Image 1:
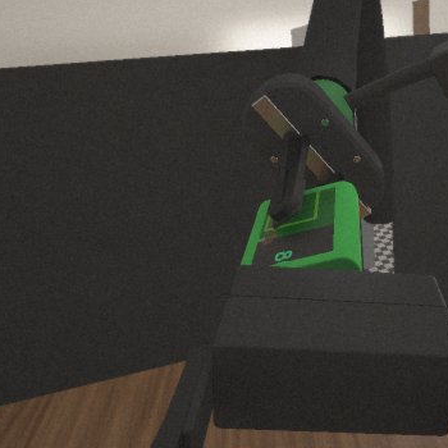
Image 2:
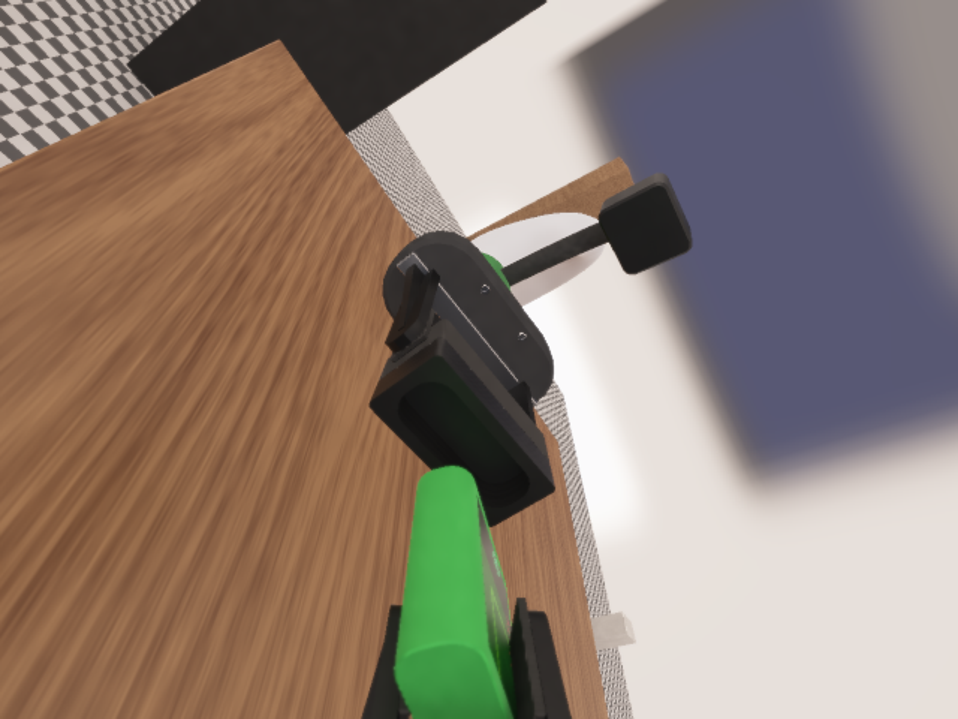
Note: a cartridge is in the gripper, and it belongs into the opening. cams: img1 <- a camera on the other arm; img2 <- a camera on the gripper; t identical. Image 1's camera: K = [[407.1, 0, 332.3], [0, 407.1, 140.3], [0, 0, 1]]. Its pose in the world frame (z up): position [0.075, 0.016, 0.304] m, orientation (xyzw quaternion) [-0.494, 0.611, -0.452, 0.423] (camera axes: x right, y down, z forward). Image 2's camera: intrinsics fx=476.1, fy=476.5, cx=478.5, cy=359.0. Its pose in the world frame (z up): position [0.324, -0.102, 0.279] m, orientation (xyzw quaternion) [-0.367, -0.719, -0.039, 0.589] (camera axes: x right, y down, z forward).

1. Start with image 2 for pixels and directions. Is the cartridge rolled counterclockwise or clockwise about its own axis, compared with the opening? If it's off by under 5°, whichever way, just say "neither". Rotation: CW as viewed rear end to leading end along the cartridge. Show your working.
Across its leading end, its midline runs from [437, 546] to [489, 533]
Matched to the opening, that would run from [442, 553] to [484, 525]
So it's rolled about 23° clockwise
So: clockwise

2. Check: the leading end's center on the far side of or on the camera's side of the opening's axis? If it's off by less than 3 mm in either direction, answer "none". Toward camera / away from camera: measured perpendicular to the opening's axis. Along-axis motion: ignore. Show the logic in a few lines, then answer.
Image 2: leading end at [463, 539], opening at [466, 449]
Image 1: leading end at [296, 285], opening at [334, 306]
Let g be the gap along the axis, d the offset away from image 2's camera, and s the offset to the right in image 2
s ≈ 0.4 mm
In image 2 it looks 29.0 mm out along the axis: 0.58 g + 0.81 d = 29.0
In image 1 it looks 9.0 mm out along the axis: 0.67 g - 0.4 d + 0.62 s = 9.0
Solving: g = 24.1 mm, d = 18.5 mm
So: far side

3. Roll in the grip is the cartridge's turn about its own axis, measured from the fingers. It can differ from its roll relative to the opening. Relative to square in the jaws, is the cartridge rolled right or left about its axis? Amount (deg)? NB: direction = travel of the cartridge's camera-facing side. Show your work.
Across its leading end, its midline runs from [437, 546] to [489, 533]
Square in the fingers, that would run from [436, 538] to [490, 541]
So it's rolled about 21° left
So: left, 21°

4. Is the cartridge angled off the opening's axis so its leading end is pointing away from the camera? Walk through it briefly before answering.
If it were straight, the cartridge would be seen about 46° from end-on
It's seen about 40° from end-on
Its rear end leans 46 - 40 = 6° towards the camera, so its leading end points away from the camera
So: yes
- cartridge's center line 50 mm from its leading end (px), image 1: [306, 215]
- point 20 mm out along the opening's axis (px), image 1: [332, 270]
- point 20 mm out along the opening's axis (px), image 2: [464, 486]
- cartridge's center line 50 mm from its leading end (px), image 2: [468, 691]
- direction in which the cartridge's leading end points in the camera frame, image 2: [-0.05, -0.33, 0.94]
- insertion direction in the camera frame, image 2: [0.00, -0.42, 0.91]
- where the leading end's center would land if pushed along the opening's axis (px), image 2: [465, 490]
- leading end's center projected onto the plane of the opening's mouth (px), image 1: [292, 329]

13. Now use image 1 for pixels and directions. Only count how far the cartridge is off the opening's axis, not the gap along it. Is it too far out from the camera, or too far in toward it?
Too far out from the camera, 10.7 mm.

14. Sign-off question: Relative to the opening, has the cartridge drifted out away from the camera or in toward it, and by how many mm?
Out away from the camera, 10.7 mm
